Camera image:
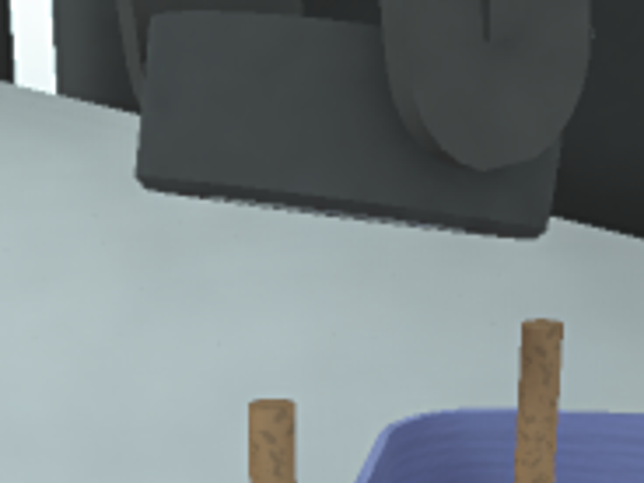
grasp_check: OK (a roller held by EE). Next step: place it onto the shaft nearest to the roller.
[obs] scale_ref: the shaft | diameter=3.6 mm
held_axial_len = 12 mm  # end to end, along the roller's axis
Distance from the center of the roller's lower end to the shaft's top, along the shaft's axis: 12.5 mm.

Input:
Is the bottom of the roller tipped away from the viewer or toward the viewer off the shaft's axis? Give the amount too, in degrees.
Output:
toward, 10.6°

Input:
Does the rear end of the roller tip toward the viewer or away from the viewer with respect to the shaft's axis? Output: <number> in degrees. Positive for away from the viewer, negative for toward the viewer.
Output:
10.6

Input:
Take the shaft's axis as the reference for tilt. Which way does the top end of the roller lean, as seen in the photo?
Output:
Right

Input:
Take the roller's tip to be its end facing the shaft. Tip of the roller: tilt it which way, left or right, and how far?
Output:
7.7° to the right

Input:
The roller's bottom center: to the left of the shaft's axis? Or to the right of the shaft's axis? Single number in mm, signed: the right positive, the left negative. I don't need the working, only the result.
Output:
5.2

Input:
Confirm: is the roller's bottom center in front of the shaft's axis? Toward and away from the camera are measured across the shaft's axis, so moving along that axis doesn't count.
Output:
no

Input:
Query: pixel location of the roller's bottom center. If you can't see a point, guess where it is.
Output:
(339, 214)

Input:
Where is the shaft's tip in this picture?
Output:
(272, 404)

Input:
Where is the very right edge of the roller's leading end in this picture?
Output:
(544, 241)

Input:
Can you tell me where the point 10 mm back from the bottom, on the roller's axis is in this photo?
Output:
(357, 75)

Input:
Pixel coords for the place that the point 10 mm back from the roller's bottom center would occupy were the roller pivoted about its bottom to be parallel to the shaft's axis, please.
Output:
(340, 74)

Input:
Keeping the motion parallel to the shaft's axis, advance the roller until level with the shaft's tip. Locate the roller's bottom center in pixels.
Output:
(338, 376)
